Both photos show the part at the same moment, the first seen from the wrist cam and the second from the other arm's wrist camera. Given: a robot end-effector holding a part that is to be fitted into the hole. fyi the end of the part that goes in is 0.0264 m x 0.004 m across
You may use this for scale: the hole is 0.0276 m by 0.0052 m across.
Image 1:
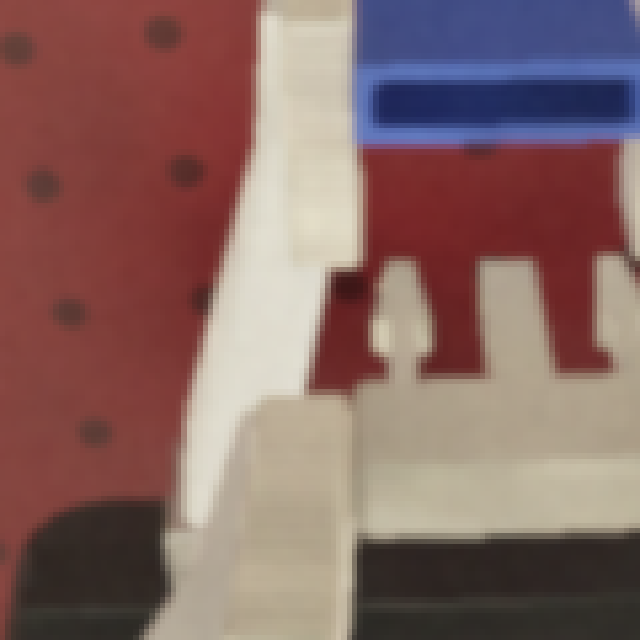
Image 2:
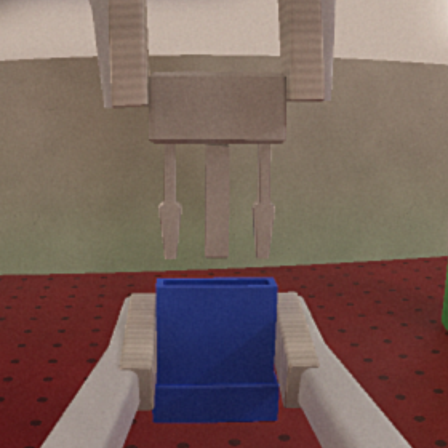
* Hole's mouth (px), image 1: (506, 102)
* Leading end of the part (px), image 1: (505, 277)
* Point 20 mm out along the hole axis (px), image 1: (521, 179)
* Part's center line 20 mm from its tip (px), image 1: (520, 373)
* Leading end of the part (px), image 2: (216, 256)
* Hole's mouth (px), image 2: (216, 282)
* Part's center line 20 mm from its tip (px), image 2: (217, 170)
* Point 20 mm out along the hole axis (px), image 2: (216, 206)
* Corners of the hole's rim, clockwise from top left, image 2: (163, 279), (267, 279), (270, 284), (162, 285)
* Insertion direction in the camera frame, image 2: [0.00, 0.99, 0.16]
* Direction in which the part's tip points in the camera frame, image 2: [0.00, 0.99, 0.16]
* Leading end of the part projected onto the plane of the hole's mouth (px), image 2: (216, 300)
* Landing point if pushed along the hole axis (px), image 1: (498, 233)

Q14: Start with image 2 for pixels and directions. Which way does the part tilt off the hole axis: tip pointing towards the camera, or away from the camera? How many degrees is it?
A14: 0 degrees

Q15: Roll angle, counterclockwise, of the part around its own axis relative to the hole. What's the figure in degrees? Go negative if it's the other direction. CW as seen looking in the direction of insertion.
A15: 0

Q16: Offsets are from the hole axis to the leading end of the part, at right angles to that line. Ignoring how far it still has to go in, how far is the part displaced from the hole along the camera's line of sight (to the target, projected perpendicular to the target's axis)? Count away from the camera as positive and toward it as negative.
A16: -14.7 mm

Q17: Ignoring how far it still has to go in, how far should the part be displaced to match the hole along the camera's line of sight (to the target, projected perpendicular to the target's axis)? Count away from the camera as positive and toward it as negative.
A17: +14.7 mm

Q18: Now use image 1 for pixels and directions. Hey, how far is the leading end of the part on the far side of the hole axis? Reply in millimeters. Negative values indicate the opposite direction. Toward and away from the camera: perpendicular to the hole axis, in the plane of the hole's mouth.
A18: 14.3

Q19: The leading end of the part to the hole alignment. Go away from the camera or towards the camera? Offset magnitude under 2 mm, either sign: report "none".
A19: Towards

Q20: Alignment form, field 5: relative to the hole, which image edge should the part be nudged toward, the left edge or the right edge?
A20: Right edge

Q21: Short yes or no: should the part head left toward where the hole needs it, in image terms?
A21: No
